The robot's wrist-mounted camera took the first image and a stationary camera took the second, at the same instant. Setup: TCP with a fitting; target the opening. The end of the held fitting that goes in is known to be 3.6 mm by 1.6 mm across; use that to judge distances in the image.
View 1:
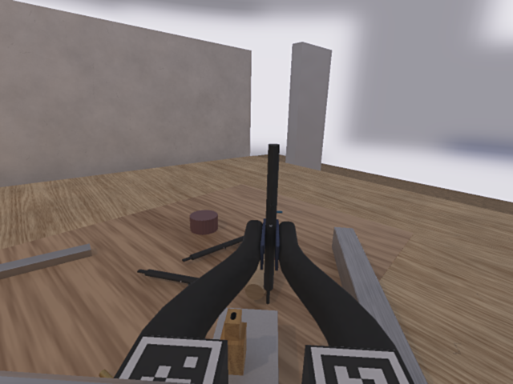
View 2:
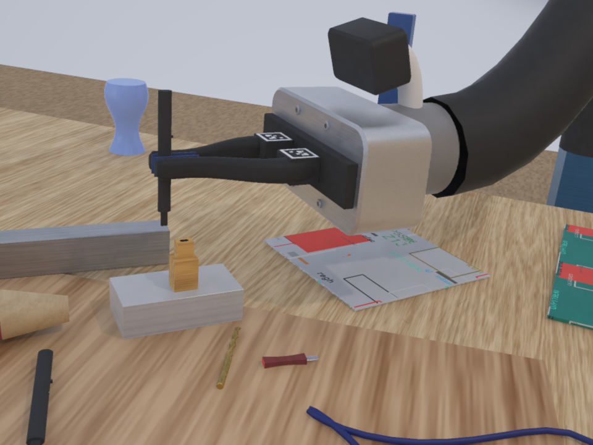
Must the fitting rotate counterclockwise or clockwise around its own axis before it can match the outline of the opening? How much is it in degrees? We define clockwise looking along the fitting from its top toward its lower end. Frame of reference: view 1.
Unclear from this view: probably between 14.0° clockwise and 20.0° counterclockwise. I'd look again from closer, or from another side.
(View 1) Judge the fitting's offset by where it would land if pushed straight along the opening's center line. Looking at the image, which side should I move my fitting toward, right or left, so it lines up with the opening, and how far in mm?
Left, 14.6 mm
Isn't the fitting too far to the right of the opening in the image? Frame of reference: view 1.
Yes
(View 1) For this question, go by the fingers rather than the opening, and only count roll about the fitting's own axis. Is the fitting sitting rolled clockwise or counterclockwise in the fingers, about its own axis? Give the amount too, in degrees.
Can't tell exactly from this view: probably between 29.0° clockwise and 5.0° counterclockwise. A closer look or another angle would help.
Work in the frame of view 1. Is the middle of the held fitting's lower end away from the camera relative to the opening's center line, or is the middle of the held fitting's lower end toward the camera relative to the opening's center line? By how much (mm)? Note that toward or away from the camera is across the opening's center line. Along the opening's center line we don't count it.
Away, 5.1 mm
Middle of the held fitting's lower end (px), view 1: (267, 301)
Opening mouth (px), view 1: (233, 315)
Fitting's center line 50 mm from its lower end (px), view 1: (272, 192)
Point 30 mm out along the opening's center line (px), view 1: (233, 252)
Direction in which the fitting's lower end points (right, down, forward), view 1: [-0.03, 0.95, 0.30]
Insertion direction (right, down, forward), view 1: [-0.03, 0.95, 0.30]
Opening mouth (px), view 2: (184, 240)
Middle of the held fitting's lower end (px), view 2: (164, 225)
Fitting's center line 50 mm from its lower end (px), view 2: (164, 128)
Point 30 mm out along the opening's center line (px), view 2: (185, 182)
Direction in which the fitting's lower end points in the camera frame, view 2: [-0.08, 0.92, 0.37]
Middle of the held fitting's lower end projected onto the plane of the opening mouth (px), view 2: (164, 230)
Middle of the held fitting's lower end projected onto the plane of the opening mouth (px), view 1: (267, 307)
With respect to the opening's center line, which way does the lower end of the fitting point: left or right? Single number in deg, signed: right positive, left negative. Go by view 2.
0.0
